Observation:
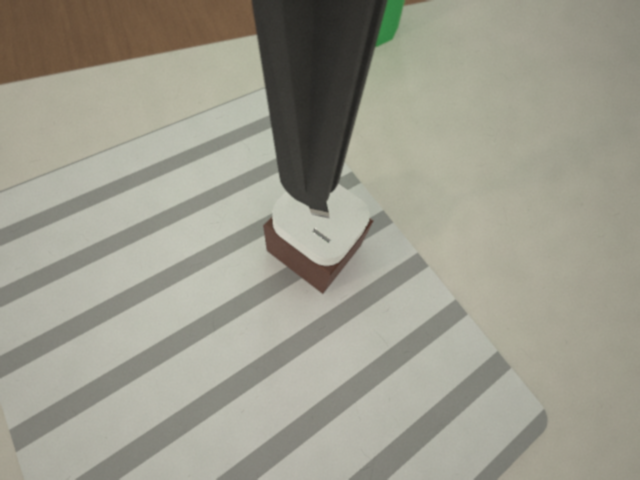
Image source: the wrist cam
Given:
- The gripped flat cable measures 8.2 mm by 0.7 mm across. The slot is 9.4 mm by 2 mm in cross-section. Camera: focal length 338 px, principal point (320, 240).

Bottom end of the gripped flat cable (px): (320, 216)
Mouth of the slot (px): (321, 235)
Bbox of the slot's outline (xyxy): [312, 228, 330, 242]
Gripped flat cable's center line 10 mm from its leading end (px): (318, 209)
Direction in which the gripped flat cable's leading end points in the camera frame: [0.08, 0.19, 0.98]
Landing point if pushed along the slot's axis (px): (317, 231)
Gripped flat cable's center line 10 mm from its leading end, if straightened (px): (323, 204)
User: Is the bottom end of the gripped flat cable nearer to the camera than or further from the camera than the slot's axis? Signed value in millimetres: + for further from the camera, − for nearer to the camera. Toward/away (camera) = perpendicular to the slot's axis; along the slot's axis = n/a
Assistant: +1.4
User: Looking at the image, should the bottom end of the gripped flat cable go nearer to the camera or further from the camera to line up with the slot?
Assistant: Nearer
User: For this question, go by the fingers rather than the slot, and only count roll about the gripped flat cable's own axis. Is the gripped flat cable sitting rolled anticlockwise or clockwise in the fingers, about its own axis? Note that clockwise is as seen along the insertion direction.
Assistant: Anticlockwise
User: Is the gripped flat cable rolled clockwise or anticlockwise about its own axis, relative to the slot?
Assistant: Anticlockwise
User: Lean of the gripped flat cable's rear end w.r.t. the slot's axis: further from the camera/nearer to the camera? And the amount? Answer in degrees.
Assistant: 15° nearer
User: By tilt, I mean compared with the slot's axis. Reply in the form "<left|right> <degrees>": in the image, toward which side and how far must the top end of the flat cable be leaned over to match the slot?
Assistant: right 7
